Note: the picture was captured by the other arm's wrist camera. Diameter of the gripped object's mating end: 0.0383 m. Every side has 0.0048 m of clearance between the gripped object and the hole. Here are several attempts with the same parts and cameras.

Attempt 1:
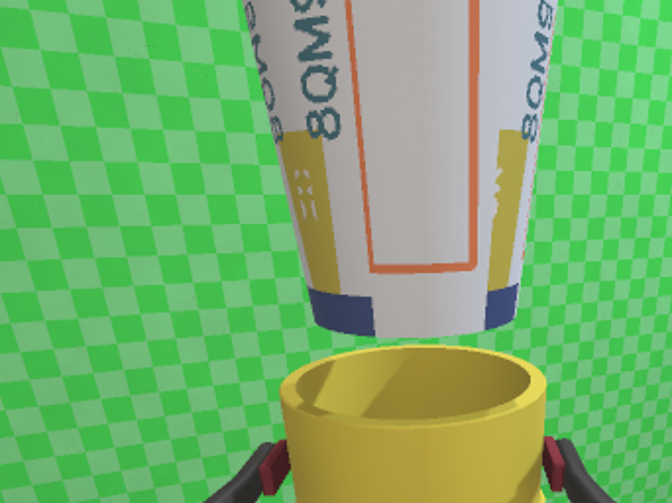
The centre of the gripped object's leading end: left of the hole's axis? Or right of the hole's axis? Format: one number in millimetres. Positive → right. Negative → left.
0.9
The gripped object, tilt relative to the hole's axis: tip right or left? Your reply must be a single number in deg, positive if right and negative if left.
0.0
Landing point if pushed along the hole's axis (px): [419, 381]

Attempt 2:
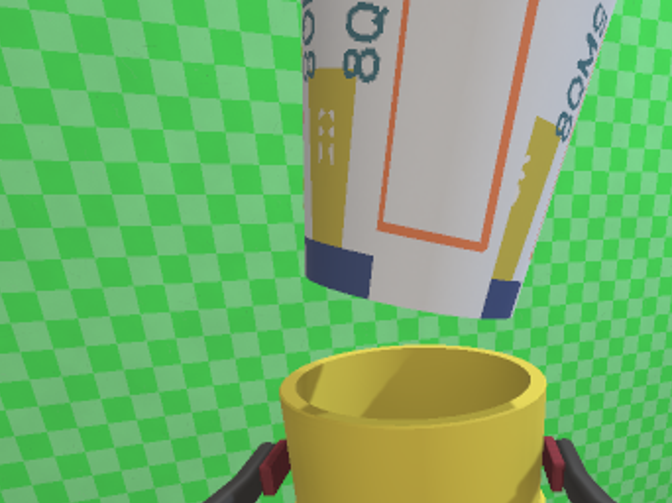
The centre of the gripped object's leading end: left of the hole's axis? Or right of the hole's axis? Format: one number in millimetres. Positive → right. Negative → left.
0.1
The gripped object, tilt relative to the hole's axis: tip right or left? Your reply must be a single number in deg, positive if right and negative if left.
-11.9
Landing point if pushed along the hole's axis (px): [415, 384]

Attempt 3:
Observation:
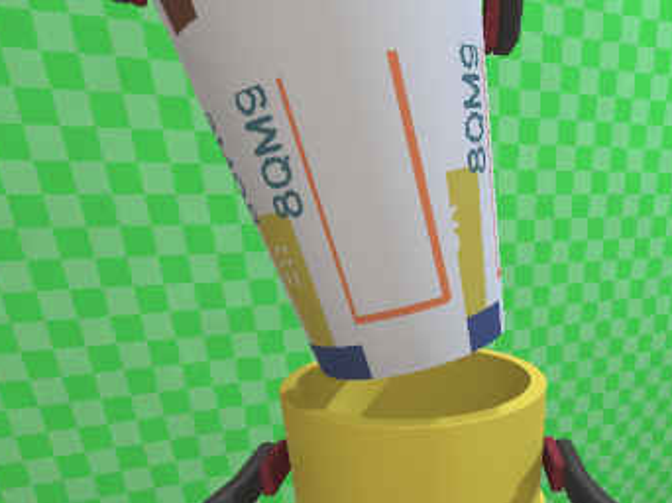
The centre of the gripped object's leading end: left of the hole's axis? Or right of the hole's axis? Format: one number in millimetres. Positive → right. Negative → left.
-0.1
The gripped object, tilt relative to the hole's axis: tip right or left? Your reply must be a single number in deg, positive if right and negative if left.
11.5
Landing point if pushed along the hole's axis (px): [414, 373]

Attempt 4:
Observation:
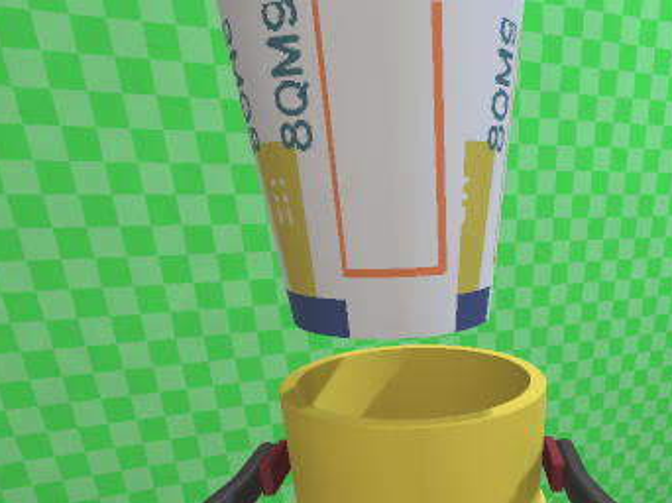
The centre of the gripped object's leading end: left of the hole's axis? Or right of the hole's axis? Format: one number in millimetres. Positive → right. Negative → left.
-3.7
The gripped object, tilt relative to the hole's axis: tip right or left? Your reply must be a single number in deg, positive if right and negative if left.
0.0
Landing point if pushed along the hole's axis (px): [396, 375]

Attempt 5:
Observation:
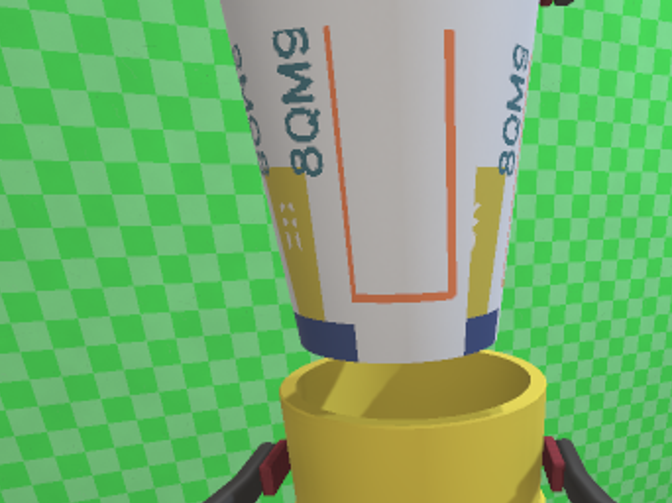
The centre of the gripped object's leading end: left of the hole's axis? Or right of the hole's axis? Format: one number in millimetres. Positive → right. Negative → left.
-2.5
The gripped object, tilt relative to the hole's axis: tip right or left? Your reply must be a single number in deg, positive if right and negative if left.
-0.3
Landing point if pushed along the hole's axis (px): [402, 379]

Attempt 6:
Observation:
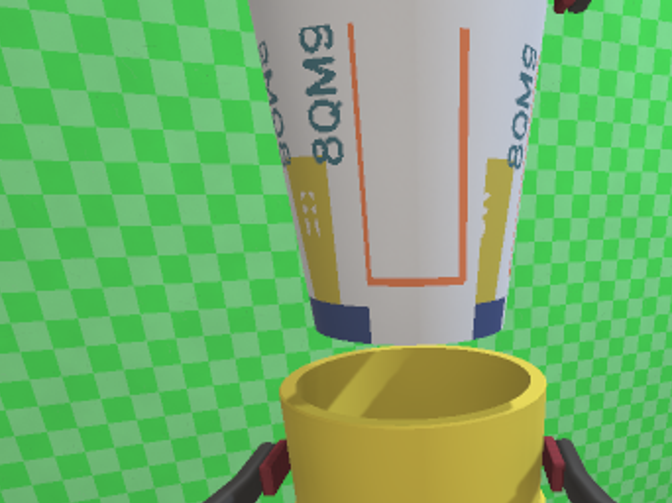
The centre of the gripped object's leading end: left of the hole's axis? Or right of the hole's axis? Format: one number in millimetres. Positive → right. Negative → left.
-0.4
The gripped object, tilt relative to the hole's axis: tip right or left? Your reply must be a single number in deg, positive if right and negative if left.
-0.9
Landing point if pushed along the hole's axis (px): [412, 370]

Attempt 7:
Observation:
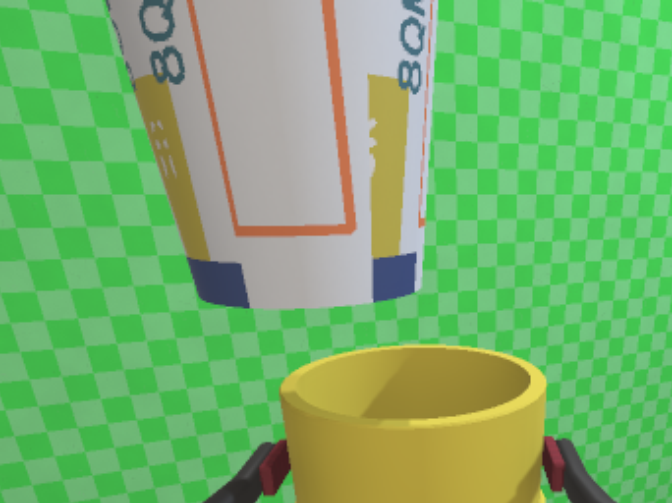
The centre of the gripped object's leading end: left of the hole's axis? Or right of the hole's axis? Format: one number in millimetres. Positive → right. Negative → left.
-17.7
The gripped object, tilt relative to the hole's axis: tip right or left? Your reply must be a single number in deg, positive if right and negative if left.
0.0
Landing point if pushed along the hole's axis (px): [326, 391]

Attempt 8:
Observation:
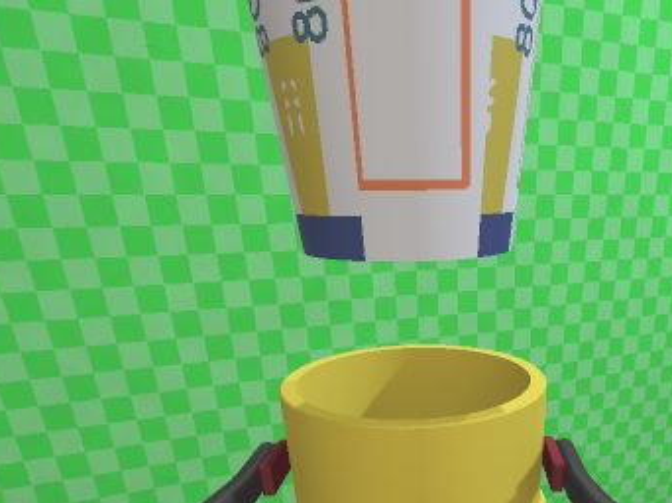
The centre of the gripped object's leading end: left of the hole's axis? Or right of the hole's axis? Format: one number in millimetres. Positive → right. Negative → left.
0.0
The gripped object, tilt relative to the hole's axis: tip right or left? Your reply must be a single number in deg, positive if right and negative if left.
0.0
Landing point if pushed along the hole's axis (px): [414, 377]
